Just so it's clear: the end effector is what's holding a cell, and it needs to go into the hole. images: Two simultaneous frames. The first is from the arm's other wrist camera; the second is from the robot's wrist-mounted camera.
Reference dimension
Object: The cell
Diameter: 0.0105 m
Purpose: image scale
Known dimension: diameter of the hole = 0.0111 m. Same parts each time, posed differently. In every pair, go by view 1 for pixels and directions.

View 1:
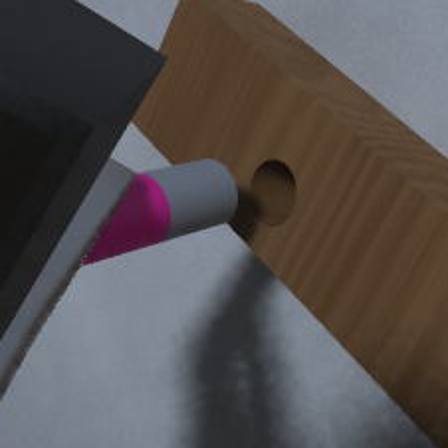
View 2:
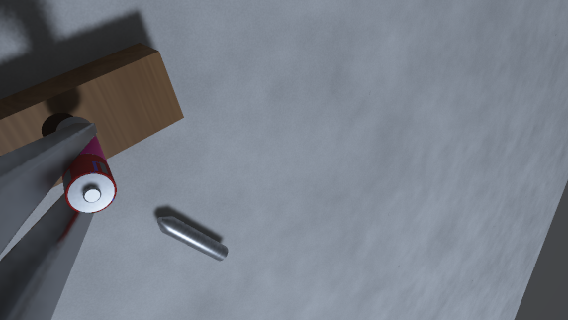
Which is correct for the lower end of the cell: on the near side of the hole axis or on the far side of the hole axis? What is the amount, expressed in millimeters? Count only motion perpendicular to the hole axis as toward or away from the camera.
3 mm to the far side
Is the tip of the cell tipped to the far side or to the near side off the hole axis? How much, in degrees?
4° to the far side
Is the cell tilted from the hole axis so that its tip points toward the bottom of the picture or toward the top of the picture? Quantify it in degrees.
11° up
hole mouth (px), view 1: [272, 193]
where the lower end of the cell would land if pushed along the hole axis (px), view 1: [262, 190]
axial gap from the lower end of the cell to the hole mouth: 10 mm

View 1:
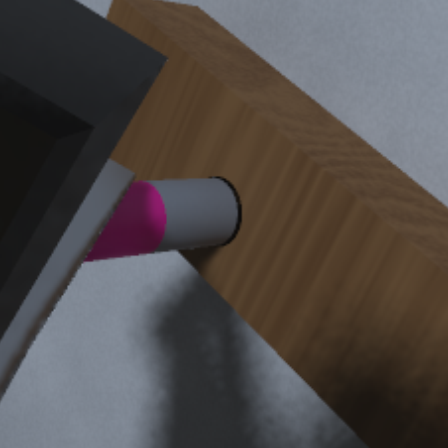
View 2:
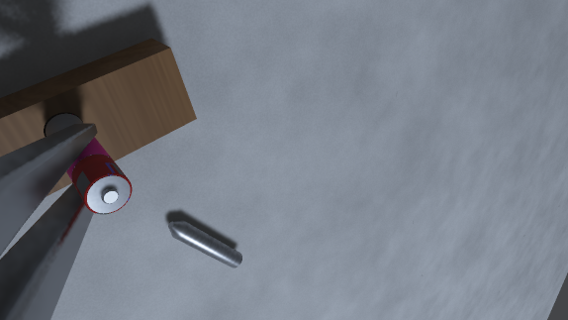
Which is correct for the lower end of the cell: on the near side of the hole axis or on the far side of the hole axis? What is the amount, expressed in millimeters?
0 mm
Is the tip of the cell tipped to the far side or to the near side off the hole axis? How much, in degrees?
0°
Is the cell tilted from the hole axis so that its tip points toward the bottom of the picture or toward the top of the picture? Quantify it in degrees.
0°
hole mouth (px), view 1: [217, 211]
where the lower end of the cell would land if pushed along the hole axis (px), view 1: [216, 211]
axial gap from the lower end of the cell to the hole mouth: 0 mm

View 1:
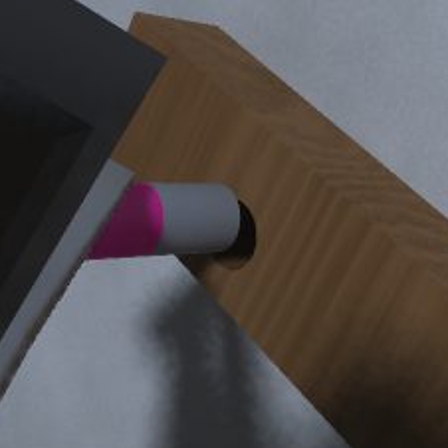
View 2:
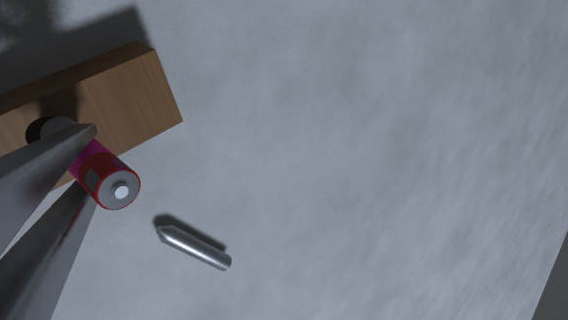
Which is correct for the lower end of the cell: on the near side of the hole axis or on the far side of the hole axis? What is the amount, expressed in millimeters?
2 mm to the far side
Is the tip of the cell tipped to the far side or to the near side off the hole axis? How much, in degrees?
3° to the near side
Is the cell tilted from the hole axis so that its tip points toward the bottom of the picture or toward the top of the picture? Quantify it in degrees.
2° down
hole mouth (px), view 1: [231, 234]
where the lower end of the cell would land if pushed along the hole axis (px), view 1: [222, 217]
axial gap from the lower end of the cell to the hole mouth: 0 mm

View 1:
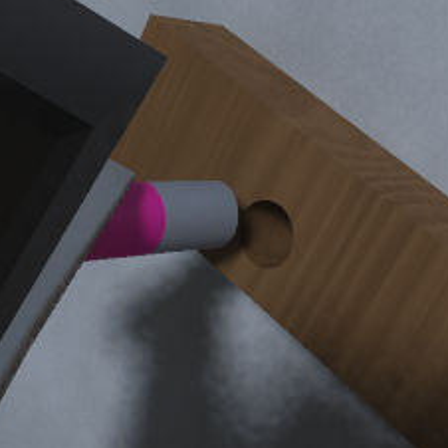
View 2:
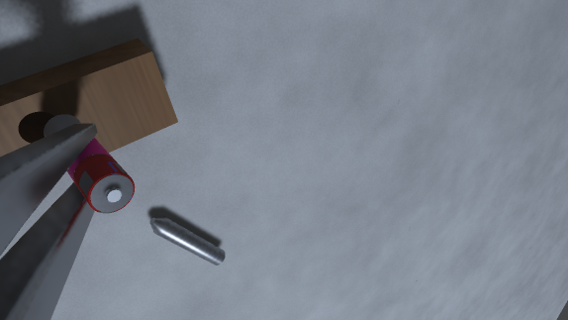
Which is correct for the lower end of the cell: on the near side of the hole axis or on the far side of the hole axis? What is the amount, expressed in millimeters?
4 mm to the far side
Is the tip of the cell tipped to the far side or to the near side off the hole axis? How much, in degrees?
7° to the near side
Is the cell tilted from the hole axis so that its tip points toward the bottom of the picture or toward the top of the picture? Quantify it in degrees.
3° down
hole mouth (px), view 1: [265, 234]
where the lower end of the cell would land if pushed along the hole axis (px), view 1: [243, 210]
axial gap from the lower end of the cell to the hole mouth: 6 mm
